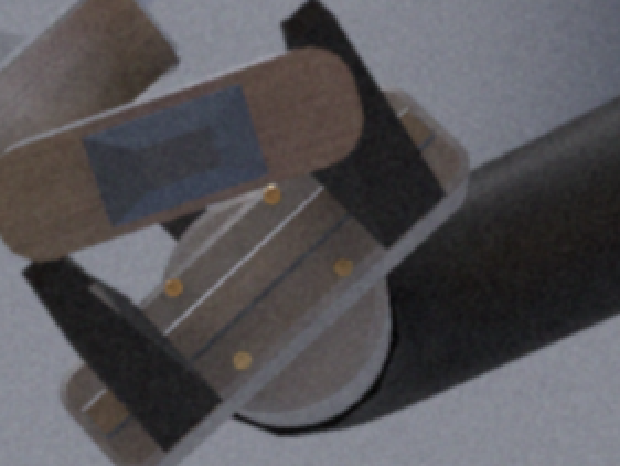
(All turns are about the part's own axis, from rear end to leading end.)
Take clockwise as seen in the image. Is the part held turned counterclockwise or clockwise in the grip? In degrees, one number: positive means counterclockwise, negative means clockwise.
-25
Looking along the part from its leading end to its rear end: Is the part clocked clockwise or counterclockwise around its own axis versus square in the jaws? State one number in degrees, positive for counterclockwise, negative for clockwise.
-25
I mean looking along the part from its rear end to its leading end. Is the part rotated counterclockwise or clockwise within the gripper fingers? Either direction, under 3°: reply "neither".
Counterclockwise
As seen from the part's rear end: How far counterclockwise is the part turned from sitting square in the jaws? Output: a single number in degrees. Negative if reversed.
+25
